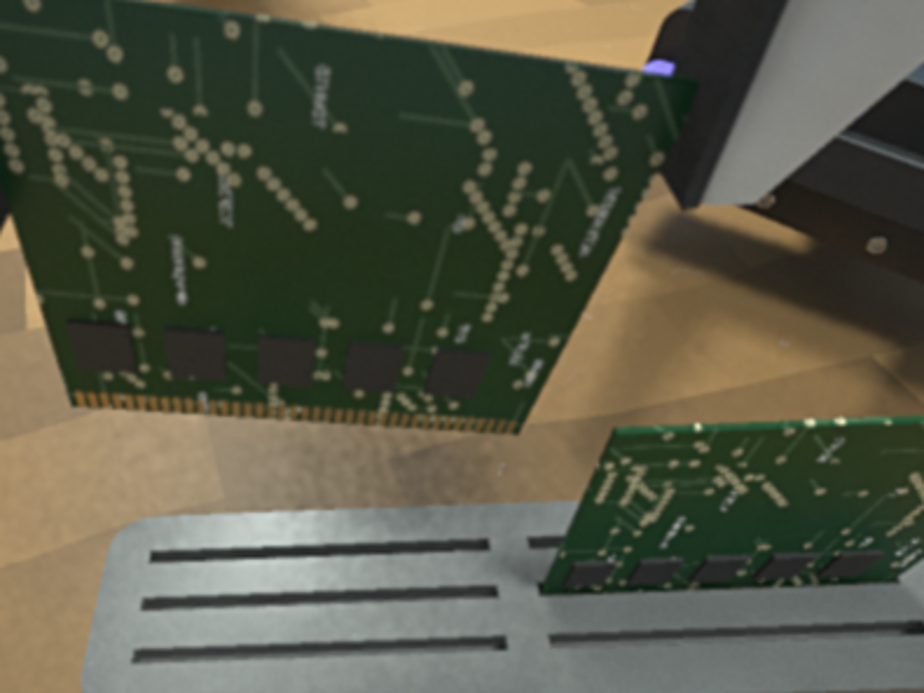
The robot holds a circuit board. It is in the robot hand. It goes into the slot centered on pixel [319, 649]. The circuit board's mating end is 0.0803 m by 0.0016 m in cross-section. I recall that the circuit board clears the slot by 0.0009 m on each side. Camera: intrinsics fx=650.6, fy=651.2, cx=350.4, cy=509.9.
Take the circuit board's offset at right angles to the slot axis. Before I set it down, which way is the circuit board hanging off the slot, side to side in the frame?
Right
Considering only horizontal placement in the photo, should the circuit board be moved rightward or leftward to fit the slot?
It should be moved leftward.
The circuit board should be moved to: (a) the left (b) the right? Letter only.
a
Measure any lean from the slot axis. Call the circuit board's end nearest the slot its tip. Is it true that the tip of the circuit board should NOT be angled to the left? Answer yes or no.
yes
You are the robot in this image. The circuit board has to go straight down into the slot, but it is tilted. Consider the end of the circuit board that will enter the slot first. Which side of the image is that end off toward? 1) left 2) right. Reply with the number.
1
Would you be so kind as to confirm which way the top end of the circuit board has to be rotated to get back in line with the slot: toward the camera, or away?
Away
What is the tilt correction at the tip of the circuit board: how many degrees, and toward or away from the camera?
2.0° toward the camera
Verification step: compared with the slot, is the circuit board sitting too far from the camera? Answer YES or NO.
YES
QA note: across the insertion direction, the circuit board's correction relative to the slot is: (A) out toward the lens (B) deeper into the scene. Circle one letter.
A
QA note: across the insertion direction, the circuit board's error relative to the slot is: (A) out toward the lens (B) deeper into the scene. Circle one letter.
B
